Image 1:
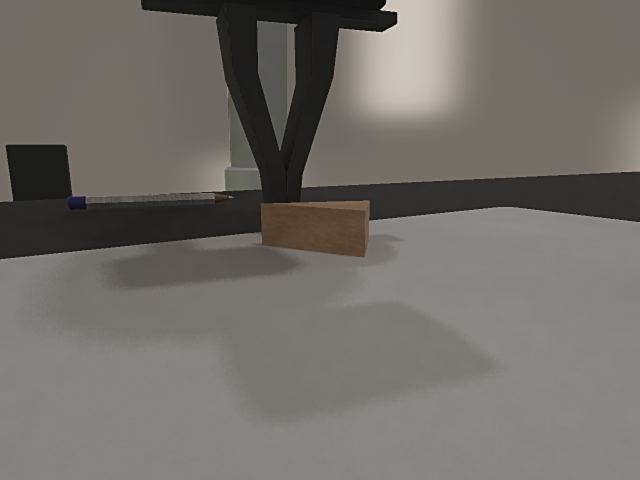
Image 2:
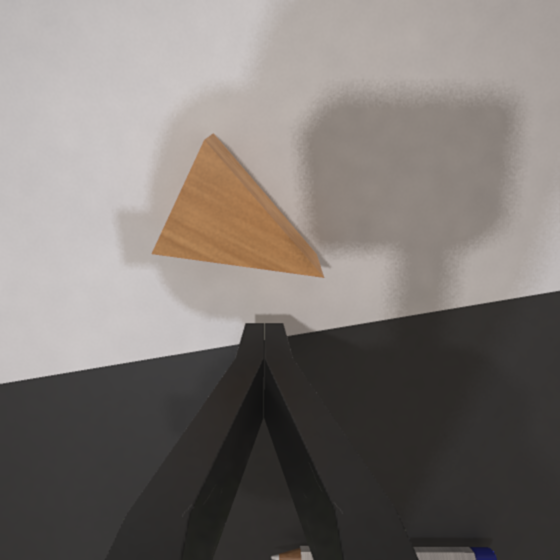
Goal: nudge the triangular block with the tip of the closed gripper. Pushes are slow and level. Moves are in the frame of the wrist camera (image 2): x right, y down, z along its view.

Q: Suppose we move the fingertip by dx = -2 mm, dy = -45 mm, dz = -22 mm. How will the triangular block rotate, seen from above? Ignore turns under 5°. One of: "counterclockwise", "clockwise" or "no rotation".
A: counterclockwise
